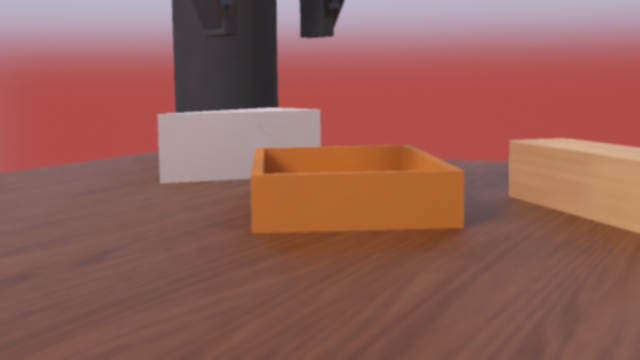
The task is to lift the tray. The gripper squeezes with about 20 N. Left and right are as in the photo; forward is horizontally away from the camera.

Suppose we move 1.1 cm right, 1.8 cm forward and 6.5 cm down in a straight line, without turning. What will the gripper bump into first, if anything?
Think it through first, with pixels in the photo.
Path of the gripper's tip: [270, 36] to [302, 200]
Height above the table: 6.8 cm to 0.3 cm
After 5.1 cm, a finger hits the tray at [252, 165].
Answer: The tray
